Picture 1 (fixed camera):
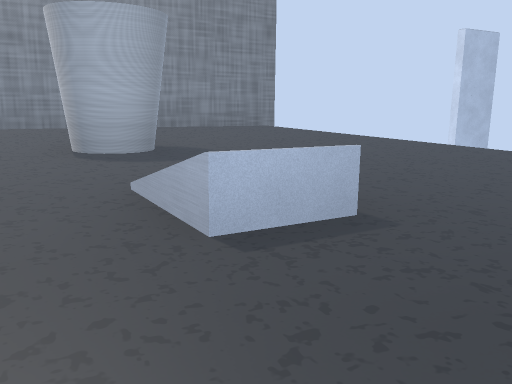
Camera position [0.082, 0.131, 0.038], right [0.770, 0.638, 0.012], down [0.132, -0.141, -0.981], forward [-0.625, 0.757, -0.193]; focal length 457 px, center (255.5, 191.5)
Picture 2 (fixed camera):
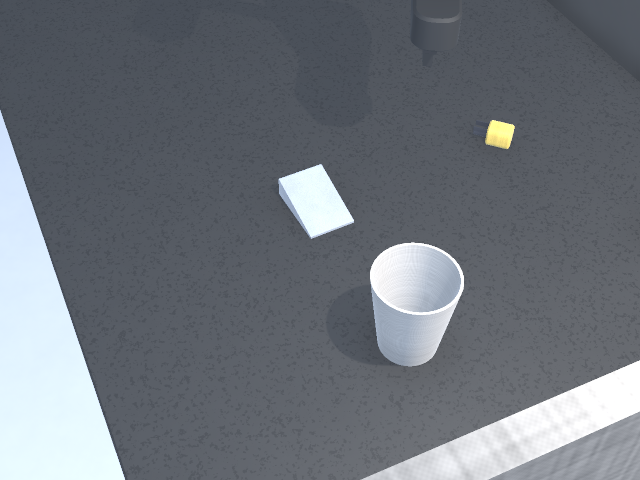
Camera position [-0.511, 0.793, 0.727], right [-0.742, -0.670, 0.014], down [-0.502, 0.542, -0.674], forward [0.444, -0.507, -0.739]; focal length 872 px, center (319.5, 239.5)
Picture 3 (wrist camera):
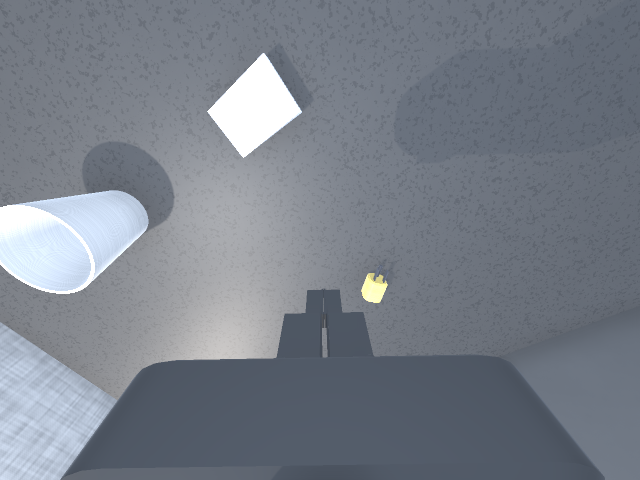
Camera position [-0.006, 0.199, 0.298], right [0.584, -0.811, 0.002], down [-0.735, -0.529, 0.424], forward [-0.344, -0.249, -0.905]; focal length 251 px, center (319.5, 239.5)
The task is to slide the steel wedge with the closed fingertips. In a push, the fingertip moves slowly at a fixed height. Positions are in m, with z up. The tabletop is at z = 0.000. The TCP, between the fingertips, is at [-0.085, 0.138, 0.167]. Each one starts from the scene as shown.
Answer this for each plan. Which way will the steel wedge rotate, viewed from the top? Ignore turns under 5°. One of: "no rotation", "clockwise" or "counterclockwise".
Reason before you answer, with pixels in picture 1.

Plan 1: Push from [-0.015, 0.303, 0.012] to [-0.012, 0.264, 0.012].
Center of mass: [244, 183]
Path: [339, 165] to [289, 177]
Looking along the push, its line passes 0.015 m left of the center of mass.
Pushing on the left turns it clockwise.
Answer: clockwise

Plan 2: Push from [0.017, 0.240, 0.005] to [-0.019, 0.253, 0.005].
Center of mass: [244, 183]
Path: [325, 223] to [255, 197]
The line of the push goes through the center of mass.
That leaves almost no lever to turn it.
Answer: no rotation

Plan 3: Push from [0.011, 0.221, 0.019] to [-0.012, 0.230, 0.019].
Center of mass: [244, 183]
Path: [267, 178] to [224, 166]
Looking along the push, its line passes 0.019 m left of the center of mass.
Pushing on the left turns it clockwise.
Answer: clockwise

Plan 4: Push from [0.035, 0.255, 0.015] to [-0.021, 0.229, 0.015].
Center of mass: [244, 183]
Path: [409, 187] to [203, 176]
Looking along the push, its line passes 0.027 m left of the center of mass.
Pushing on the left turns it clockwise.
Answer: clockwise

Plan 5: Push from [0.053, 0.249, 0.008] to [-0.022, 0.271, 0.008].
Center of mass: [244, 183]
Path: [472, 228] to [279, 181]
Looking along the push, its line passes 0.016 m right of the center of mass.
Pushing on the right turns it counterclockwise.
Answer: counterclockwise
